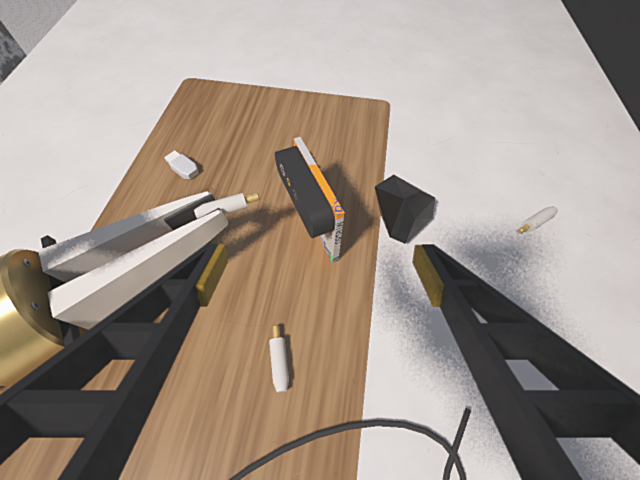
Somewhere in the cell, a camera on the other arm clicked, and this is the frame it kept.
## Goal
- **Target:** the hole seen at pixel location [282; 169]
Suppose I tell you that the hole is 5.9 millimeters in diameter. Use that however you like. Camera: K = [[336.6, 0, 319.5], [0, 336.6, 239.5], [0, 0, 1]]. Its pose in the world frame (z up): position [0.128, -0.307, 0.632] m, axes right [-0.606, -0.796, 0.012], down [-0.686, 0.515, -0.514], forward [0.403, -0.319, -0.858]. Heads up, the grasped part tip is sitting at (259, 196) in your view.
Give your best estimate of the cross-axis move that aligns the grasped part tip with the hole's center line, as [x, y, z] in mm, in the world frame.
[16.5, -4.0, 1.3]
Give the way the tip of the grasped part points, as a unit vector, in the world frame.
[-0.27, -0.96, 0.00]
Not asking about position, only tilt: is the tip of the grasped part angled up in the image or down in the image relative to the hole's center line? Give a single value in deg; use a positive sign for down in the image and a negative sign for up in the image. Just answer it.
2
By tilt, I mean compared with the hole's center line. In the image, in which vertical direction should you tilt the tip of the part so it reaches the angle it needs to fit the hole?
Up
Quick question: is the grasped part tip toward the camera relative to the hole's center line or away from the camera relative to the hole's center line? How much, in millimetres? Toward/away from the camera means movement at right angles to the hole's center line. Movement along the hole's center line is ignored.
Hard to tell from this view: probably between 19.0 mm toward and 0.0 mm. I'd look again from closer, or from another side.
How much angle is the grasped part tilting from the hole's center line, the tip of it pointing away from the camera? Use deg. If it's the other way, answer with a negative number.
-1
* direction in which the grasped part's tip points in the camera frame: [0.93, -0.31, 0.20]
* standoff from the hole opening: 25.4 mm
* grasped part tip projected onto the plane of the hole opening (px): (290, 186)
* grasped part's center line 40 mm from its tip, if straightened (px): (206, 213)
